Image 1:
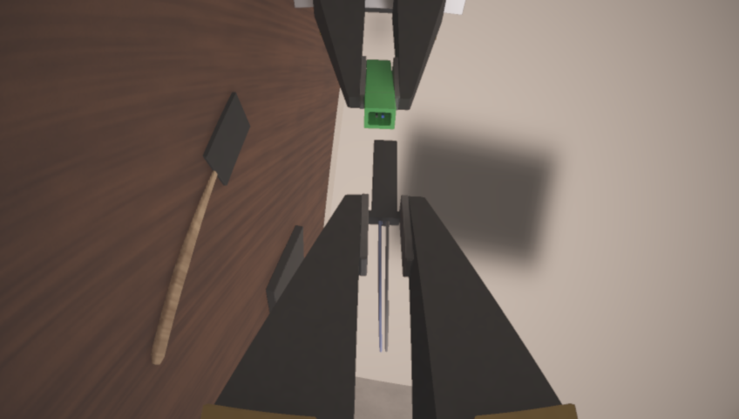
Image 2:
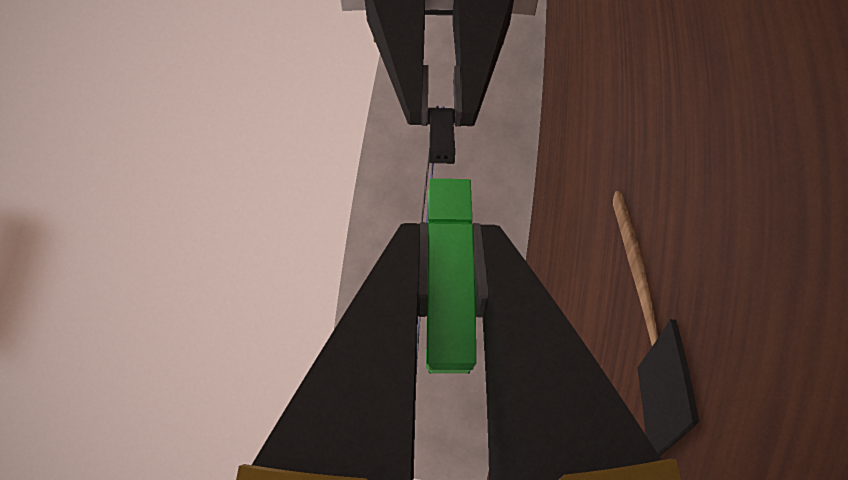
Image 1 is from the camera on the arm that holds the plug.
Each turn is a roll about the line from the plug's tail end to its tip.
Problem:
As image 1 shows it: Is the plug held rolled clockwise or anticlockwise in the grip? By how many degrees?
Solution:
0°
